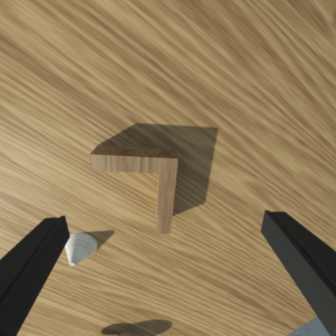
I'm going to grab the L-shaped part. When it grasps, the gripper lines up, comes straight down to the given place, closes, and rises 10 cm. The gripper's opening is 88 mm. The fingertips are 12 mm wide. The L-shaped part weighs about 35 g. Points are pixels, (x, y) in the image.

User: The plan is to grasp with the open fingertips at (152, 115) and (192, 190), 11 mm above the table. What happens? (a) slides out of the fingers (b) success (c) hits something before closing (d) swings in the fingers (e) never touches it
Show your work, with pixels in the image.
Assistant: Way in: clear.
The fingers overlap it by 13 mm from their tips.
They meet a corner or a slope.
That's too steep for friction to hold.
Answer: a
